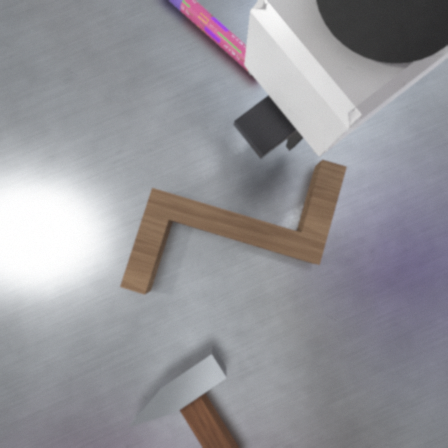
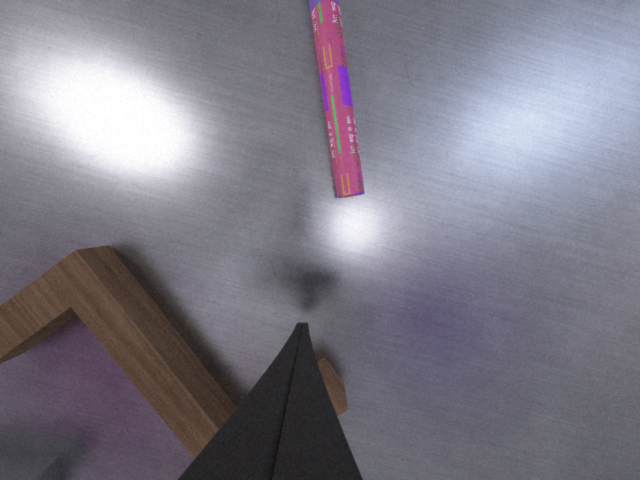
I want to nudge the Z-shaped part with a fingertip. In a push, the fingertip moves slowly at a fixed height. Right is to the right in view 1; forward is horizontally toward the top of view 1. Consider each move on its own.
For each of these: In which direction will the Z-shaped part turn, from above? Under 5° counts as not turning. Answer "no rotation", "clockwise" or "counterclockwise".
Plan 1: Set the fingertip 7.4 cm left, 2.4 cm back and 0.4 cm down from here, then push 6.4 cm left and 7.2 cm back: counterclockwise
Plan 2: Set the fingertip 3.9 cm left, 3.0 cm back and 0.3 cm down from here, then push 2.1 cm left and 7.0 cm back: no rotation
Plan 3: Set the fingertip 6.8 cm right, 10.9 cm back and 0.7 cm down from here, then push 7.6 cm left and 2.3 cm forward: no rotation
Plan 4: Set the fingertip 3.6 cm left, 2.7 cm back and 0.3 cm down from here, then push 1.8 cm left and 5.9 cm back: no rotation
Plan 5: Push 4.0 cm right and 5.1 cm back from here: clockwise
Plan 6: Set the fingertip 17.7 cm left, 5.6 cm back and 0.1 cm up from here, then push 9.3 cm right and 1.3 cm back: no rotation
